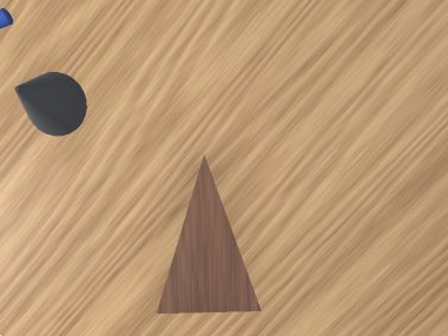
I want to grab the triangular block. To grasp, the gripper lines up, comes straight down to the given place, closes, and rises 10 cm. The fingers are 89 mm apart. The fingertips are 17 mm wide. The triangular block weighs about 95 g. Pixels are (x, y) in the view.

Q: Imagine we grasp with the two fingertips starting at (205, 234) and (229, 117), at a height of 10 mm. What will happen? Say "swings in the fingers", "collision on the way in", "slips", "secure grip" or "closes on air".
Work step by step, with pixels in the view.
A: Way in: a finger hits the triangular block at (217, 248).
Answer: collision on the way in
